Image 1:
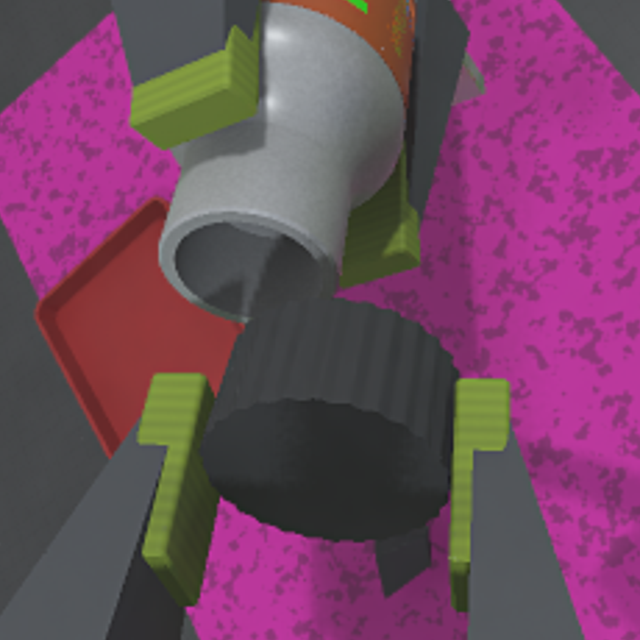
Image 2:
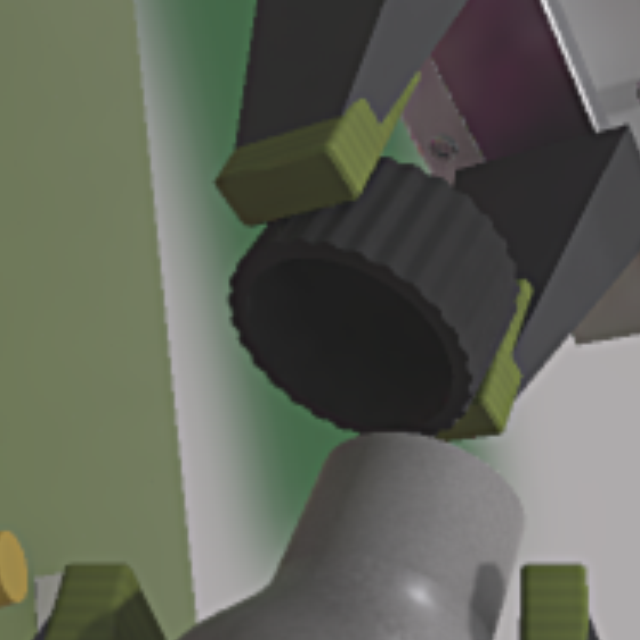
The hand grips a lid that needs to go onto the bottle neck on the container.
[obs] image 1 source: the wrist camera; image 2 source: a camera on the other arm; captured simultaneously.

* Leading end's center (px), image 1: (347, 379)
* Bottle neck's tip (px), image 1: (249, 273)
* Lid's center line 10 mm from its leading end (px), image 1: (335, 435)
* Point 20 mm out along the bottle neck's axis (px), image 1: (224, 388)
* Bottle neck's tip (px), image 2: (423, 500)
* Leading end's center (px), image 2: (348, 349)
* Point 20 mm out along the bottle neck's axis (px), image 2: (465, 385)
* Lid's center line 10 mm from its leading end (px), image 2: (381, 297)
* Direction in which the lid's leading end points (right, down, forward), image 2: [-0.33, 0.75, -0.56]
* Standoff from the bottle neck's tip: 13.2 mm
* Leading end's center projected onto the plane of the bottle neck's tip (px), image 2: (312, 427)
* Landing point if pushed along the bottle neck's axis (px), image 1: (356, 307)
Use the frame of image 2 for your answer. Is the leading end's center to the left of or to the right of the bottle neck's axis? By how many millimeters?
15.4 mm left
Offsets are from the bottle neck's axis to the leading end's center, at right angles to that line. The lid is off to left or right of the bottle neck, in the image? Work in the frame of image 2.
Left
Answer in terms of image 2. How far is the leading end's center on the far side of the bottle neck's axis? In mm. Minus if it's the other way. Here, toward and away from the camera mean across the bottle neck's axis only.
-5.4
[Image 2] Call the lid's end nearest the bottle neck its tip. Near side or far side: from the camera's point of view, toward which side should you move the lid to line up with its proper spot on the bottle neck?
Far side
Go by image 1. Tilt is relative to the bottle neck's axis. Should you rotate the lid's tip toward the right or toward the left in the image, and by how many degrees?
Toward the left, 4°
